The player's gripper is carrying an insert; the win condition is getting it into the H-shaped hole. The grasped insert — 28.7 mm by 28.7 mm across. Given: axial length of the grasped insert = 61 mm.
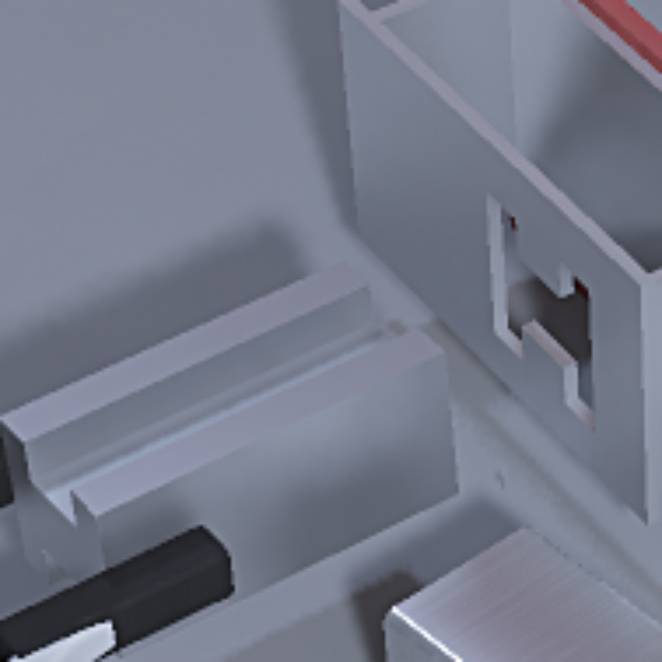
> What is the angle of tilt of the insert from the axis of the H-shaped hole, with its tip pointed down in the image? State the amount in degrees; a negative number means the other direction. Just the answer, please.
-1
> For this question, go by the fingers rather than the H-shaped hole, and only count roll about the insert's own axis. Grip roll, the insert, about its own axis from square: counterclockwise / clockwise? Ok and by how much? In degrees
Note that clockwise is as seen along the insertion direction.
Counterclockwise, 2 degrees
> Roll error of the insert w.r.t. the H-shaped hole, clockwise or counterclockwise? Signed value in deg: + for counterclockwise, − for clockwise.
+2
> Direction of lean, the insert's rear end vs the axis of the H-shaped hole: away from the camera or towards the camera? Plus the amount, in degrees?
Towards, 1 degree
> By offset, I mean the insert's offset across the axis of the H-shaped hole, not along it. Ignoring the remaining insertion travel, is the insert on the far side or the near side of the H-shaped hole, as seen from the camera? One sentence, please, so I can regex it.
It is on the near side.
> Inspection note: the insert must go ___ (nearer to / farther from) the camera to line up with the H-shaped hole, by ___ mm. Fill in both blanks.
Farther from, 2.4 mm
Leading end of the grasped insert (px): (401, 377)
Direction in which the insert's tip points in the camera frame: [0.79, -0.43, 0.44]
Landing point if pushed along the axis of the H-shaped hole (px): (547, 312)
